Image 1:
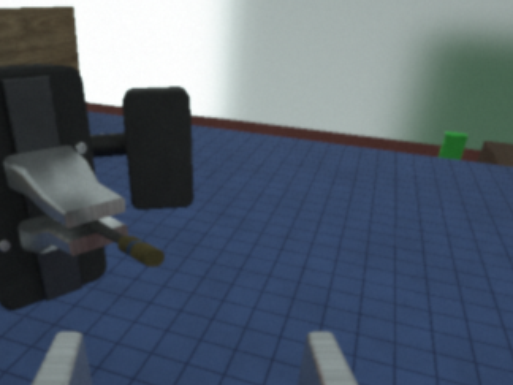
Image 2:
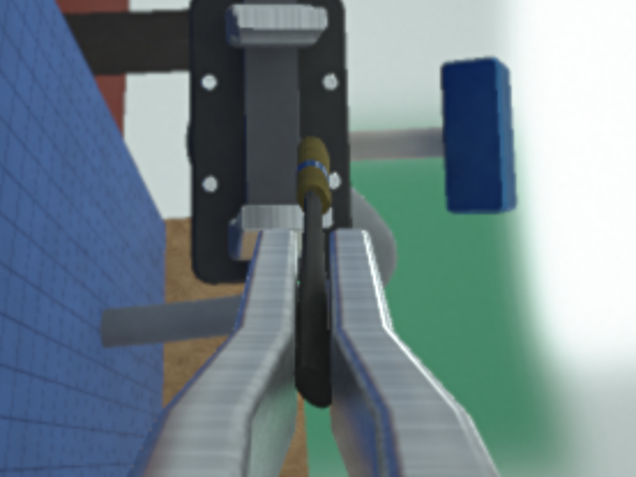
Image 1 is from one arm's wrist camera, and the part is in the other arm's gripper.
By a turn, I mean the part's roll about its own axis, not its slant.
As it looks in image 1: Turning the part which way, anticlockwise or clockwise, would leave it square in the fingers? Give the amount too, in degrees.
anticlockwise, 19°
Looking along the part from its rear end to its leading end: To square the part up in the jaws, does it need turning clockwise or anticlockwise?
clockwise
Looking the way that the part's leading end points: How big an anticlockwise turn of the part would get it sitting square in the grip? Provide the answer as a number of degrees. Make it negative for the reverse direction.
-19
